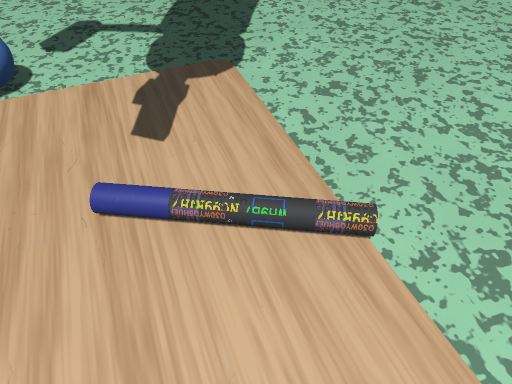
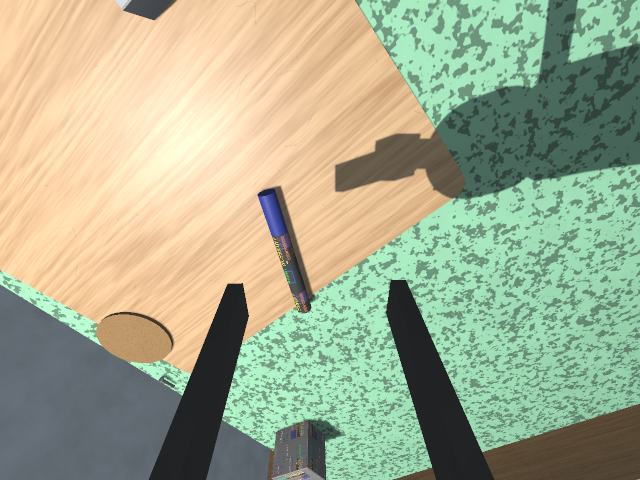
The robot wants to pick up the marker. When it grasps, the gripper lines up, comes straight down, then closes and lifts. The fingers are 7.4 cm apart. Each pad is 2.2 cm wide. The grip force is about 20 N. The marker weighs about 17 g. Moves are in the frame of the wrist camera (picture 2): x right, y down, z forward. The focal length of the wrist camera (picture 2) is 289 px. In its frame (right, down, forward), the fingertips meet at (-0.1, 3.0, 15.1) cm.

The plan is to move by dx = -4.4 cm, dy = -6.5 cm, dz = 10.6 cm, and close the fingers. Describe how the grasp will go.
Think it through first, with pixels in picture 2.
Open fingertips: (227, 201) and (311, 200)
Their height above the table: 0.8 cm
Way in: clear.
The fingers overlap it by 0.9 cm from their tips.
Width at the pads: 1.9 cm
Once gripped, the pads press on it head-on.
Weight: about 17 g
Center of mass: (287, 257), 6.1 cm horizontally from the middle of where it's gripped
The pads can hold that.
Answer: It's held firmly, and lifts cleanly.
